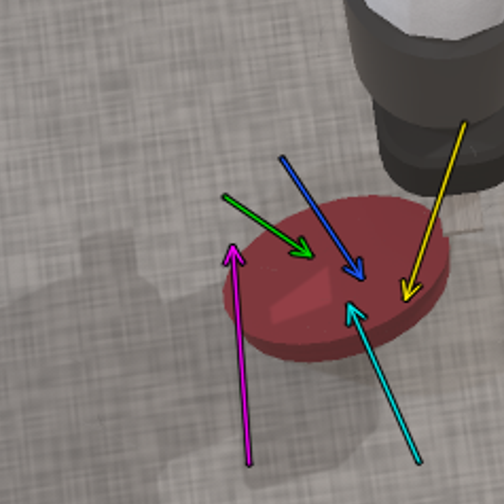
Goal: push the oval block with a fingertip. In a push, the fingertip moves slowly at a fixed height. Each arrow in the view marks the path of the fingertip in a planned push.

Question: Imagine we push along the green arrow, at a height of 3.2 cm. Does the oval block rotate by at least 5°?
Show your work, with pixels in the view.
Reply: The push goes from [224, 196] to [310, 255].
In the view, it goes mostly right.
The center of mass is at [340, 281]. Projected to the push's height, it's at [338, 275].
The push's line passes through the center of mass.
Pushing right, through the center of mass, slides it with almost no turn.
Answer: No
